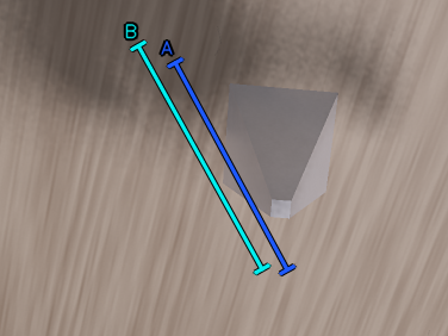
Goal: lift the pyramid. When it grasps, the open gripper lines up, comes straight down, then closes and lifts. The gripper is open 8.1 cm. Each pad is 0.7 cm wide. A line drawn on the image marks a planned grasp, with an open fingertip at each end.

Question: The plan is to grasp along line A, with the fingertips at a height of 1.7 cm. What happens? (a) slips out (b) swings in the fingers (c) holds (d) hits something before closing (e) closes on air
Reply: a
